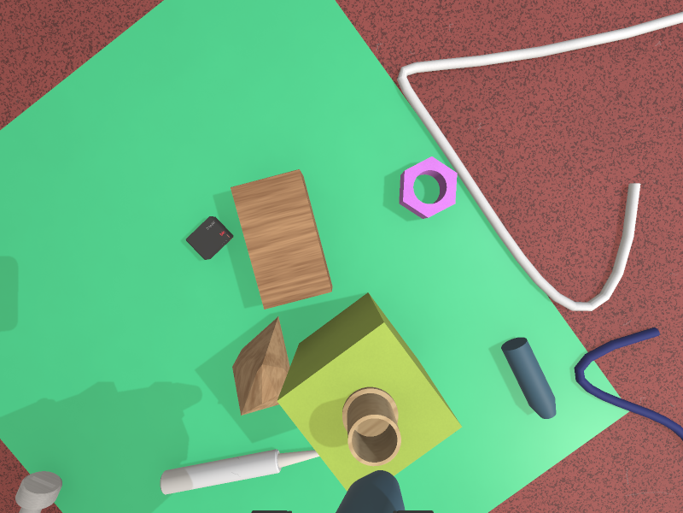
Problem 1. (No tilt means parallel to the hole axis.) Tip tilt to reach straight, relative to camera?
4.6° toward the camera.
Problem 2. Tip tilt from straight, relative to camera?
4.6° away from the camera.
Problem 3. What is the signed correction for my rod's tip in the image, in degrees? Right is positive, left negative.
-19.1°
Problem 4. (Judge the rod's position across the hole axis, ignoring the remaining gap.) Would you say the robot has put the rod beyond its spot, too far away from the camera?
No
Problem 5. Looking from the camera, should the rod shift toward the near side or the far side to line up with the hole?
Far side
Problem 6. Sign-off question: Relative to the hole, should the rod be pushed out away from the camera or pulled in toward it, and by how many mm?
Out away from the camera, 2 mm
